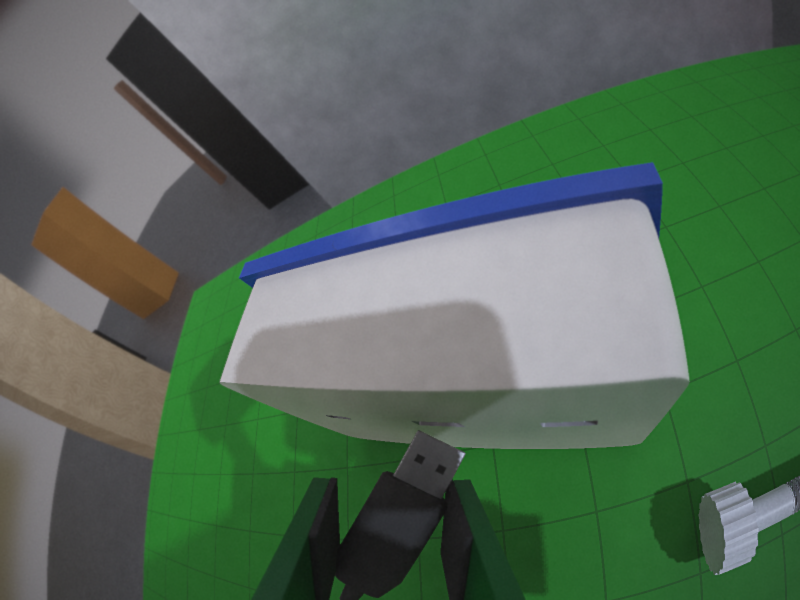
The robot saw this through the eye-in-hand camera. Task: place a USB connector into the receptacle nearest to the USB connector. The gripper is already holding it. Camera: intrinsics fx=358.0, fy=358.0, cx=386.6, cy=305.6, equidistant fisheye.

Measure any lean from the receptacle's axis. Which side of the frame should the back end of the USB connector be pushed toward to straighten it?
Right
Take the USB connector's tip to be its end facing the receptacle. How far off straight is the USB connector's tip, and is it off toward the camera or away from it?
8.4°, toward the camera
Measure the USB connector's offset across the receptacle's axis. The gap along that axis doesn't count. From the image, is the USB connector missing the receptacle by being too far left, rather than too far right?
No
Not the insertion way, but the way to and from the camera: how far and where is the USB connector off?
2.9 mm too close to the camera
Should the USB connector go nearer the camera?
No
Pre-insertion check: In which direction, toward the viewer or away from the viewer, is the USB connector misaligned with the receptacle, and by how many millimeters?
Toward the viewer, 2.9 mm
